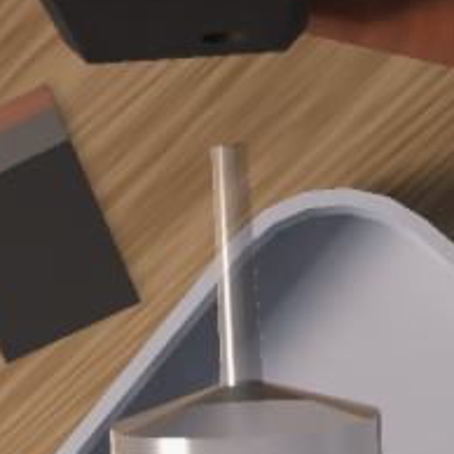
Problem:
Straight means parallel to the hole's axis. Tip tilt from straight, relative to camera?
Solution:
6° toward the camera.
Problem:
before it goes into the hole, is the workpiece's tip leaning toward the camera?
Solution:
yes
